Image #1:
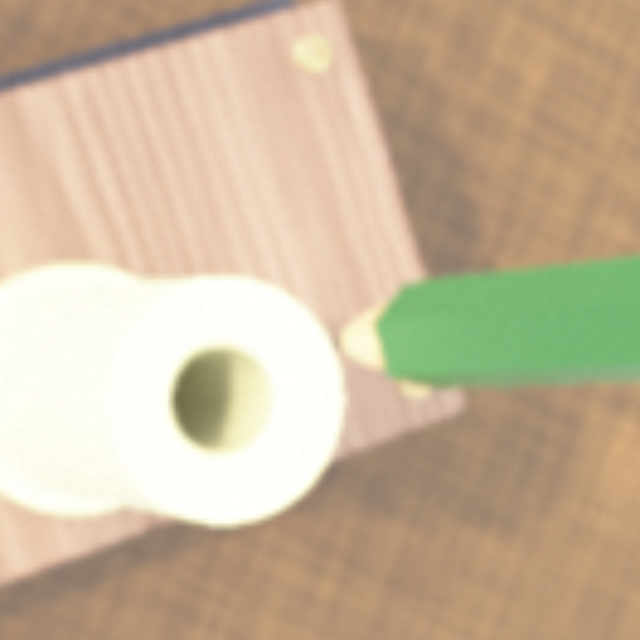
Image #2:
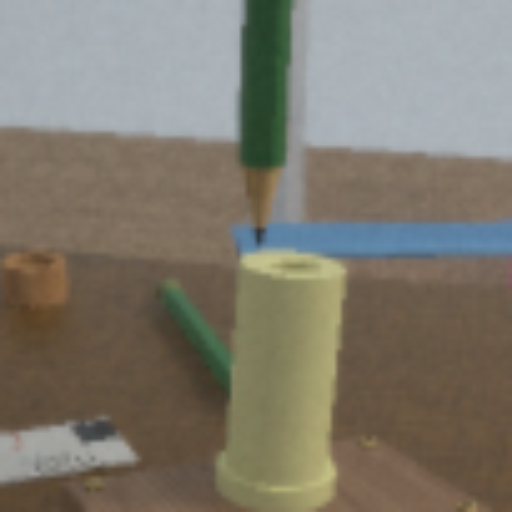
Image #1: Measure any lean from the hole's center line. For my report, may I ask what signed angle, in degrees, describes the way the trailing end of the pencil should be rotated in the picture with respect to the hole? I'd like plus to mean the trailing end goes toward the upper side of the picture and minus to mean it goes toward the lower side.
-2°
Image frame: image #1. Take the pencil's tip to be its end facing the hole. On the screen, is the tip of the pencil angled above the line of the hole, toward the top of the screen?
No
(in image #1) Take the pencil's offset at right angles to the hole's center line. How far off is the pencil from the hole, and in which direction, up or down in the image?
5.7 mm up
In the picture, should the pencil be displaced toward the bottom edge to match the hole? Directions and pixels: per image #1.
Yes
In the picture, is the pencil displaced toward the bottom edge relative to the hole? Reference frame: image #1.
No
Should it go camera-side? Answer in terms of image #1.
Yes.
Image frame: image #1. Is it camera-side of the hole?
No.
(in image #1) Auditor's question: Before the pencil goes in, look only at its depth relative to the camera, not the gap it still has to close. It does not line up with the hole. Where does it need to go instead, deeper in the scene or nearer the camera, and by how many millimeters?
Nearer the camera, 8.3 mm
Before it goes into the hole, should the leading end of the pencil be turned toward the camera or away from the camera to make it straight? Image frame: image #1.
away
